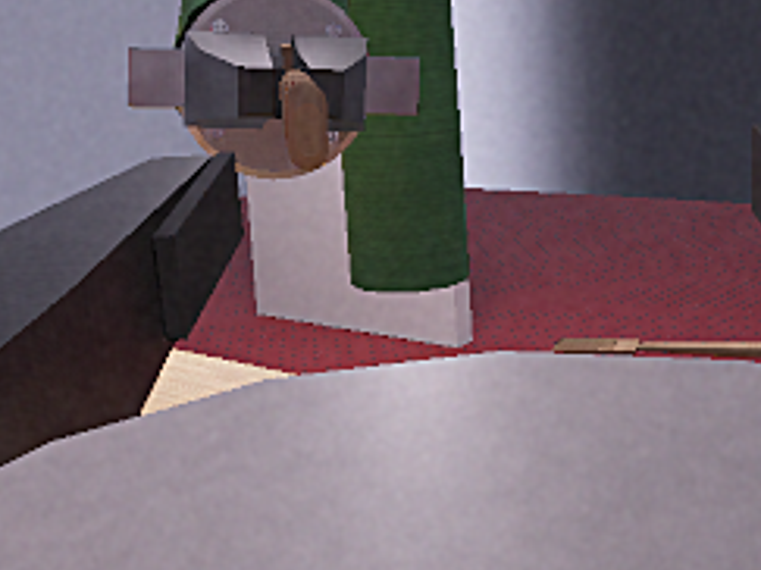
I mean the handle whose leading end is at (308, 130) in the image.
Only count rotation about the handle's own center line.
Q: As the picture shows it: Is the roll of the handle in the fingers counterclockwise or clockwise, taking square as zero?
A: counterclockwise
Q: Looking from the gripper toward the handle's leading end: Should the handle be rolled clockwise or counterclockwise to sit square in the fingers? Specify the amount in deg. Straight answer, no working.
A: counterclockwise, 4°
